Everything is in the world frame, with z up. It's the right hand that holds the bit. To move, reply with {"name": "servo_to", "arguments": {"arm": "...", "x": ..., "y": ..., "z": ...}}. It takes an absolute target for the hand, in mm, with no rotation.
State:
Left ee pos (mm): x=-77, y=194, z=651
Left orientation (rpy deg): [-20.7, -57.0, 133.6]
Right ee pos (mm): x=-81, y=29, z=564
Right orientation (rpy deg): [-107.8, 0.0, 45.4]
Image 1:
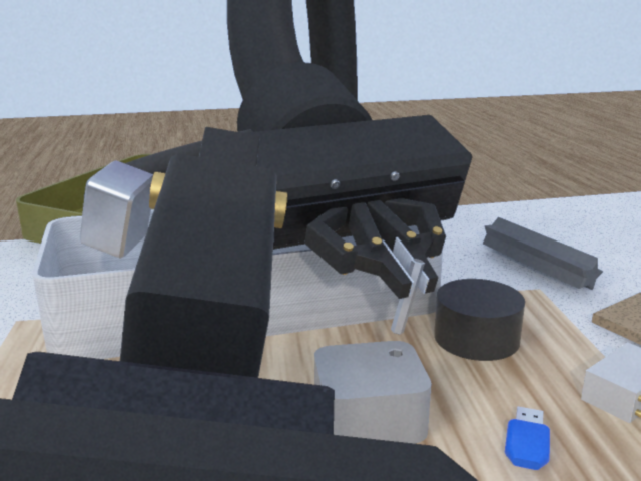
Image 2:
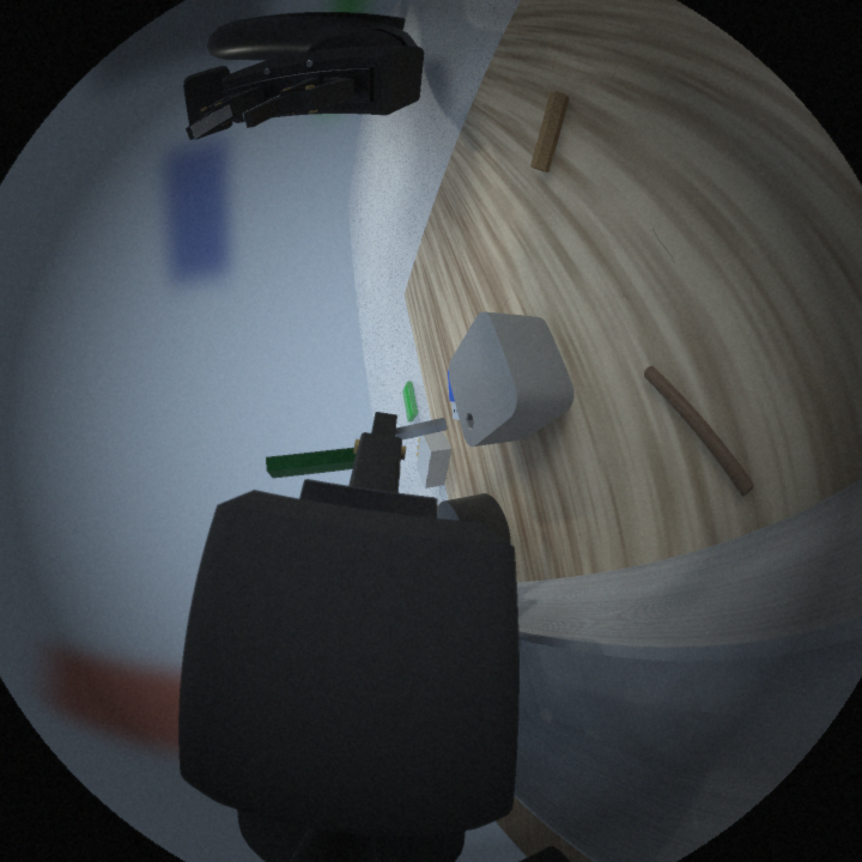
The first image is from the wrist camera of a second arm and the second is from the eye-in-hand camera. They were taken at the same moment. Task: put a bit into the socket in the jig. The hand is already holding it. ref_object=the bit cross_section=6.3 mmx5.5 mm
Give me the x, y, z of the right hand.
x=-81, y=29, z=564
